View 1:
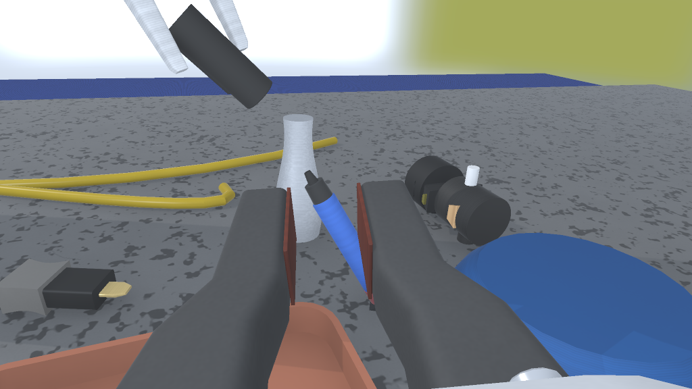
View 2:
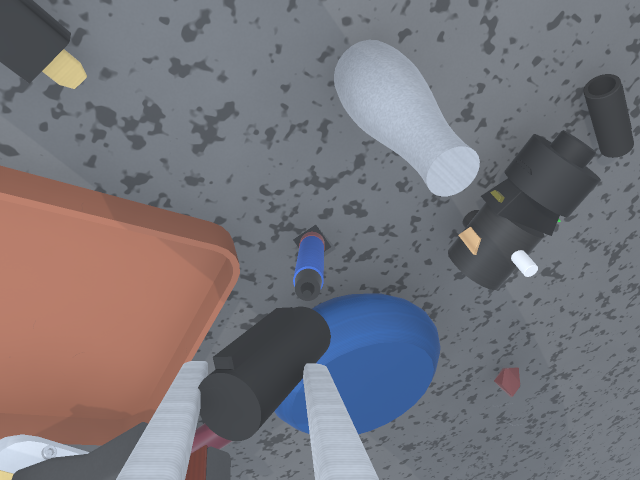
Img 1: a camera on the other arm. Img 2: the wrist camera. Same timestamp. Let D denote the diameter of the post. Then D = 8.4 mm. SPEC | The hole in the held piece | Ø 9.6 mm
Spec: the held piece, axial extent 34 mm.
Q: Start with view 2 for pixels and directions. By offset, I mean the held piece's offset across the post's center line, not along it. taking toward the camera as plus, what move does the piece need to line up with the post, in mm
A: -1.7 mm

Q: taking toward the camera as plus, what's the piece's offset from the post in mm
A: +1.7 mm

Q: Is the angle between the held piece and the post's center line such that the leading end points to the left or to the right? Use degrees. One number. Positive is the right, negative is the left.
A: 21

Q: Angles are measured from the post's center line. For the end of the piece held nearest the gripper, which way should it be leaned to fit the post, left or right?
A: right

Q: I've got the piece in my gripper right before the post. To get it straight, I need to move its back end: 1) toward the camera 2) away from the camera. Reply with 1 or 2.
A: 1

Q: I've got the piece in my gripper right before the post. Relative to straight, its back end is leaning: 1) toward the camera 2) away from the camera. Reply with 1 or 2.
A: 2

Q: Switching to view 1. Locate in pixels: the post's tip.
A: x=307, y=171

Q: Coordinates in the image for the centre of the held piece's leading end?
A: x=260, y=95

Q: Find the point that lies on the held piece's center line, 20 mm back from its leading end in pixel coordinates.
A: x=214, y=53

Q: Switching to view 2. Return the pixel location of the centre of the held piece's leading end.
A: x=305, y=332

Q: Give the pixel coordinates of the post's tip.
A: x=307, y=294

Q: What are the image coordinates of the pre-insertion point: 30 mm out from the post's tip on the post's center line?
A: x=302, y=336

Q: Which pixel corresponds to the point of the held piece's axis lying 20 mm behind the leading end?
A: x=265, y=370

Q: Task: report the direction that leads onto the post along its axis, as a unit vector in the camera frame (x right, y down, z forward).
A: [0.00, -0.23, 0.97]

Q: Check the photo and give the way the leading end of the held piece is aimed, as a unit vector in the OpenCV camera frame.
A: [0.35, -0.22, 0.91]

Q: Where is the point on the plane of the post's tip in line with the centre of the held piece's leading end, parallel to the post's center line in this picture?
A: x=309, y=288

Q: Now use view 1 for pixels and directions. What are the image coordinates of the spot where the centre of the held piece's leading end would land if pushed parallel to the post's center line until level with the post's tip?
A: x=305, y=171

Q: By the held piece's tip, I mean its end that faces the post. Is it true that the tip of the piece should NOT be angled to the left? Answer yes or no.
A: no
